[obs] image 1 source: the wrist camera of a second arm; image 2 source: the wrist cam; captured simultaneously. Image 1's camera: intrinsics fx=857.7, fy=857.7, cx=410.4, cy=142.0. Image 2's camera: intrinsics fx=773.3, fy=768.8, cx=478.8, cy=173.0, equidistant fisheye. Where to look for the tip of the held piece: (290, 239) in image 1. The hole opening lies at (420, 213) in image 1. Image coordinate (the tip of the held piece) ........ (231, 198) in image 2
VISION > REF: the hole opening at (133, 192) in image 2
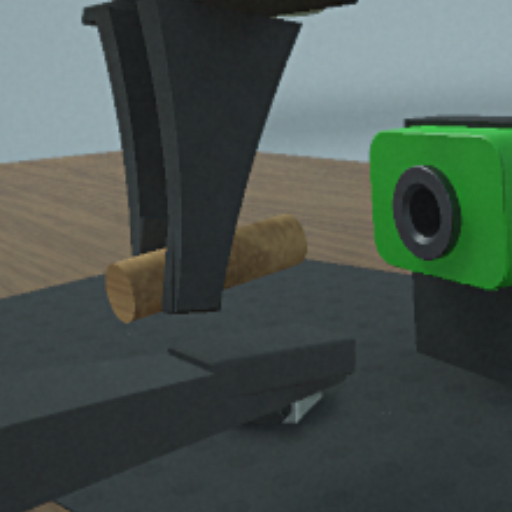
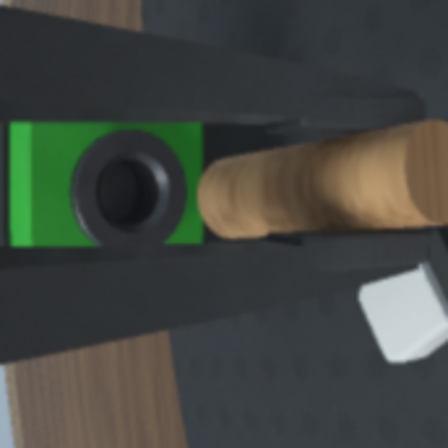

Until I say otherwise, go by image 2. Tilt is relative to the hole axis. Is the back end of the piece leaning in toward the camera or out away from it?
away
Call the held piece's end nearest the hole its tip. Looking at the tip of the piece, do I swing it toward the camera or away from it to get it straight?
Away
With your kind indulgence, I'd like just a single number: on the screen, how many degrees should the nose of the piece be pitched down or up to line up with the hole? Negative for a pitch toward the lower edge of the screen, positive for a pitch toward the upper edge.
+6°
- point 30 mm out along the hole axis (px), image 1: (350, 227)
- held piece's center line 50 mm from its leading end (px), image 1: (145, 285)
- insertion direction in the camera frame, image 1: [0.78, -0.10, 0.62]
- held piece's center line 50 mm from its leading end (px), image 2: (404, 176)
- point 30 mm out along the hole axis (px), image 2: (181, 195)
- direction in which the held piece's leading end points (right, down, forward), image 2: [-0.79, 0.09, 0.60]
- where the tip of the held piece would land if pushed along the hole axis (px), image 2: (133, 192)
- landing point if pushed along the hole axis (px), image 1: (420, 214)
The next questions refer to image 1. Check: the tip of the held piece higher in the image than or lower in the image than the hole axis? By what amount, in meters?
lower, 0.0002 m
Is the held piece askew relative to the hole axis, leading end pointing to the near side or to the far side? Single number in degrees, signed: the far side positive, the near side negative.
4
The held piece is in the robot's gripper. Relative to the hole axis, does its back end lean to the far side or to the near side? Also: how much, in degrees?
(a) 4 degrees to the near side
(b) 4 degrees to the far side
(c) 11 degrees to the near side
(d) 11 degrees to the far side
a
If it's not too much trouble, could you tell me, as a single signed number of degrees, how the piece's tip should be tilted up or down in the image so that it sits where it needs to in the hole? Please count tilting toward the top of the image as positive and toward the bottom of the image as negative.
-6°
